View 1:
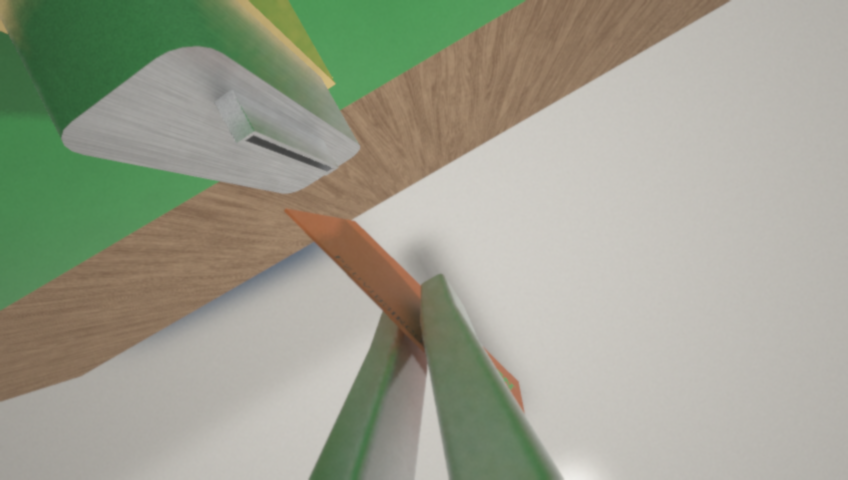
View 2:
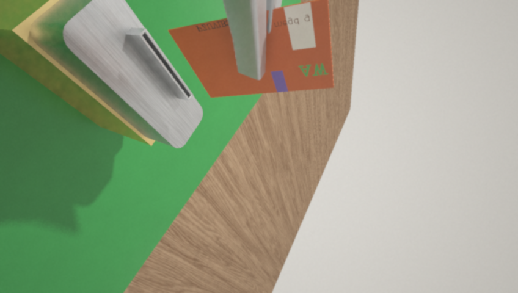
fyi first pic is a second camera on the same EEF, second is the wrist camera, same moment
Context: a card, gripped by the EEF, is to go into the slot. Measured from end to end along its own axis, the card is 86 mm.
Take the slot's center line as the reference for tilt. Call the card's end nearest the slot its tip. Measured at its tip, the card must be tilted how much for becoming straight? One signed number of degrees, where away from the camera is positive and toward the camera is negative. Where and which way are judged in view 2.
+10.6°
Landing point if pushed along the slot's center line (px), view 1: (292, 155)
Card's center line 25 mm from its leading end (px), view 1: (380, 270)
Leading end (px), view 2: (192, 68)
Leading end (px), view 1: (326, 216)
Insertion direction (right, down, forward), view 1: [-0.49, -0.87, 0.07]
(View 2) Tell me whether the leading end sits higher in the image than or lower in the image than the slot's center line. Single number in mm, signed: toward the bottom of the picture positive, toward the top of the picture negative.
-2.9
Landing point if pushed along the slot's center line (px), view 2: (167, 64)
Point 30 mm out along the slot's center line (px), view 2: (202, 74)
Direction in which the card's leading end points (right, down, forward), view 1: [-0.71, -0.69, 0.13]
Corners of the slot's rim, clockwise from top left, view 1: (244, 141), (253, 136), (333, 169), (327, 172)
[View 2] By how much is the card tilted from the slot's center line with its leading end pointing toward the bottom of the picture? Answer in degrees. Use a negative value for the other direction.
13.1
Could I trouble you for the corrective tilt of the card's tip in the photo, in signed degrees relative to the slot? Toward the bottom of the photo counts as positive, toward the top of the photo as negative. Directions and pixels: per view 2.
-13.1°
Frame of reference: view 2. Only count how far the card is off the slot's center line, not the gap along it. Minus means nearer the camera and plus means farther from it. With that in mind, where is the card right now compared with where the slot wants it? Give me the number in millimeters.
-2.9 mm
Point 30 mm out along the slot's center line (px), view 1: (340, 234)
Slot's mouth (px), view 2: (170, 69)
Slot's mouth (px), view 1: (298, 158)
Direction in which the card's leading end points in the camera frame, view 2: [-0.94, 0.01, 0.34]
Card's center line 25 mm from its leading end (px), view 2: (227, 63)
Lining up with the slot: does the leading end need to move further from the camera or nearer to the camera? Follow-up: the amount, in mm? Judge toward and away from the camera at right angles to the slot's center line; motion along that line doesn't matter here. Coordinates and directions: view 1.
3.9 mm further
